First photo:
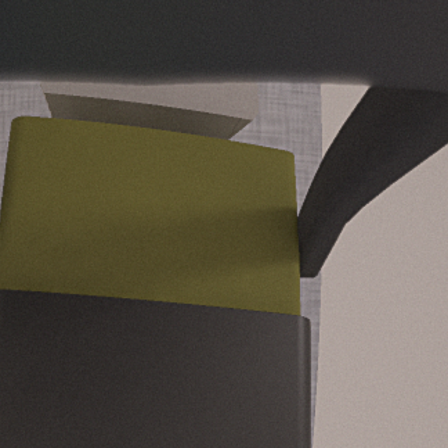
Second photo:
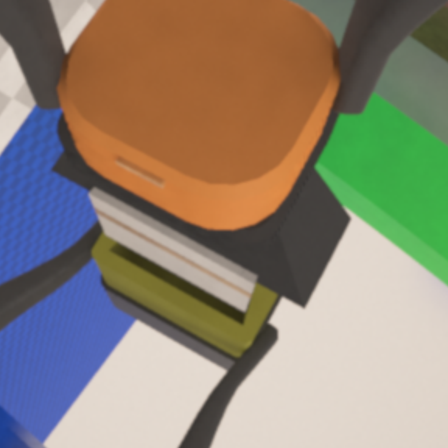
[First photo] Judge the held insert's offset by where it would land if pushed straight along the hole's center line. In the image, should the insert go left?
No
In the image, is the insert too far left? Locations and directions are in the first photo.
Yes
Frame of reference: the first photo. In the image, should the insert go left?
No
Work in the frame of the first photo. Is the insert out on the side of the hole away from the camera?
Yes
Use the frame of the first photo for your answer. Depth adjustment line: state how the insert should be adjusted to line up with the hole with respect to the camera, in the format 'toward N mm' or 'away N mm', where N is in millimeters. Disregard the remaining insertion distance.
toward 1 mm
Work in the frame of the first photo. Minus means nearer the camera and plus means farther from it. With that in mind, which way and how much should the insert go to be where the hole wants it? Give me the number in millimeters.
-1 mm
